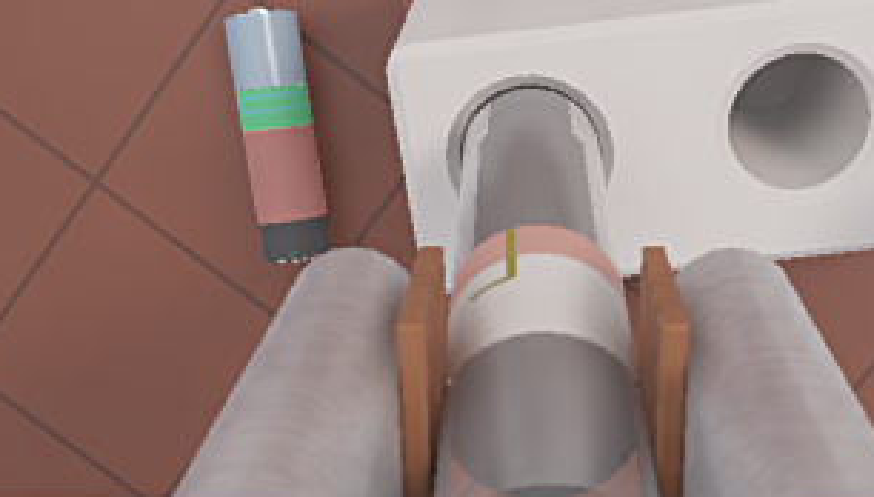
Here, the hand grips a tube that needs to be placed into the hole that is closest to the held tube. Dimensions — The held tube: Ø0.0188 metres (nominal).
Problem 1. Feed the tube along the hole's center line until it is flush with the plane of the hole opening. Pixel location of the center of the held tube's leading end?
(531, 149)

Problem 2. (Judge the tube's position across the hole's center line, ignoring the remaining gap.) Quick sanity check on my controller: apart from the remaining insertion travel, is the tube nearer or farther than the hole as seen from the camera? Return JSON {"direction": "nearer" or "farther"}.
{"direction": "nearer"}

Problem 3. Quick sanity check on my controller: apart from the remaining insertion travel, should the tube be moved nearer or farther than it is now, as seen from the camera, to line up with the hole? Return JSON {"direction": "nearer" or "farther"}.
{"direction": "farther"}

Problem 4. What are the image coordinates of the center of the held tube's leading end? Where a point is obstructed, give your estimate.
(531, 150)

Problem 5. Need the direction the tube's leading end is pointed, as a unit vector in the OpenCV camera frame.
[-0.02, -0.47, 0.88]

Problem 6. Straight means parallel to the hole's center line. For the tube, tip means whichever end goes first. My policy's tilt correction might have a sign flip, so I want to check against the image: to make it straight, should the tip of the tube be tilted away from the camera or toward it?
The tip should be tilted away from the camera.

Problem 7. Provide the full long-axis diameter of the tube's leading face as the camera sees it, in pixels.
120

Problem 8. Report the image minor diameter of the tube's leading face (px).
112

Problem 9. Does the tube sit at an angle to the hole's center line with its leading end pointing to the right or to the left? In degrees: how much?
1° left

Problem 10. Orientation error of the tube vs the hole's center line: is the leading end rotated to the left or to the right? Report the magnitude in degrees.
1° left

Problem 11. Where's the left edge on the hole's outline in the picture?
(459, 155)
